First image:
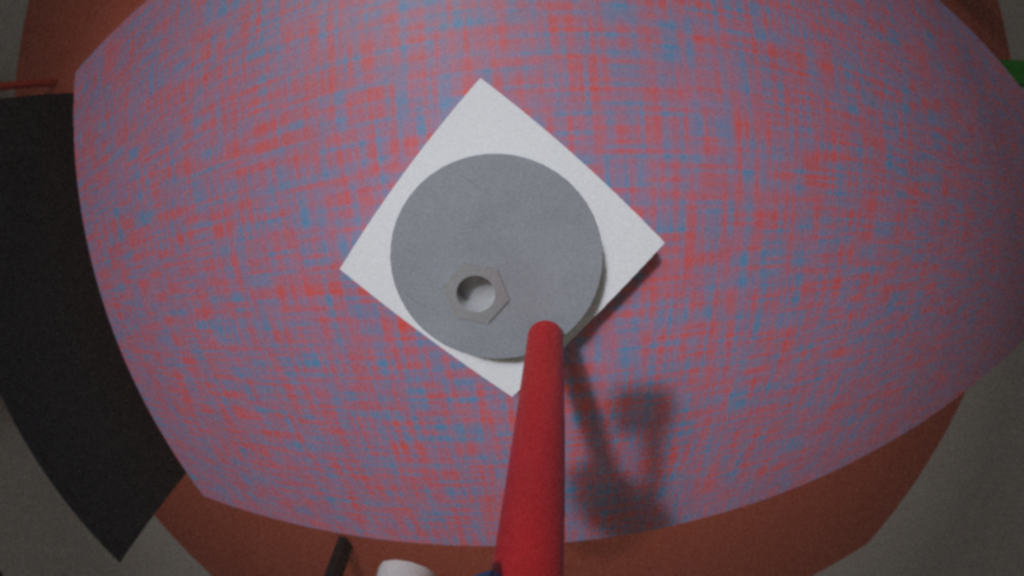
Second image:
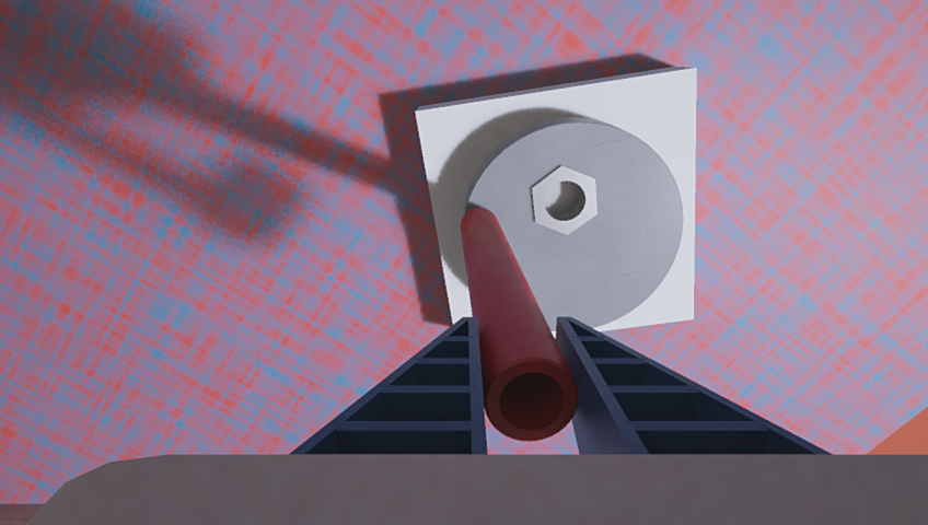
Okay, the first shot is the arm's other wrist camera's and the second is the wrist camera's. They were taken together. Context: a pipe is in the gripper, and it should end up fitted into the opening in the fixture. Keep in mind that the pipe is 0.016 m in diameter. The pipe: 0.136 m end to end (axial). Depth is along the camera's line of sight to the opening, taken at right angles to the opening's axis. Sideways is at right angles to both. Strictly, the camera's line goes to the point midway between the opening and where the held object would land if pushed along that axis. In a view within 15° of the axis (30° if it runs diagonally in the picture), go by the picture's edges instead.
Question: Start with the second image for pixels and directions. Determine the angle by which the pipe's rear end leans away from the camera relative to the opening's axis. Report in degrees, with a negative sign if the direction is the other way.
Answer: -4.3
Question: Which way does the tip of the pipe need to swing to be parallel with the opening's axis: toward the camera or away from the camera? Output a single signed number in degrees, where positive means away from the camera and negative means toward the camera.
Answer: -4.3
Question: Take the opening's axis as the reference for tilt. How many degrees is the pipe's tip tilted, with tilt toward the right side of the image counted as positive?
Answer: -3.9°
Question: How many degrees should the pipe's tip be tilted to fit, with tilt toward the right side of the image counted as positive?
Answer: 3.9°
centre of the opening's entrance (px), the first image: (475, 294)
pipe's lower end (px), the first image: (545, 336)
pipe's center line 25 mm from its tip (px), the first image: (543, 367)
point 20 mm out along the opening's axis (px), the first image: (470, 312)
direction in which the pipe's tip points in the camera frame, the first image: [0.10, -0.37, 0.92]
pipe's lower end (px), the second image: (479, 226)
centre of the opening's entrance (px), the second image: (564, 201)
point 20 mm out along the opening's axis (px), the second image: (574, 215)
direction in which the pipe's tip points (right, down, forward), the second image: [-0.04, -0.28, 0.96]
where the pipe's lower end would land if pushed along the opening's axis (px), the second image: (479, 225)
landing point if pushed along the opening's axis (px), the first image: (545, 334)
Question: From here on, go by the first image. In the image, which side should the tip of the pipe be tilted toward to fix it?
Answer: Left
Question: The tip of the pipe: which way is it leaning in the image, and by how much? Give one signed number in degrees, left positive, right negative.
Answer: -5.3°
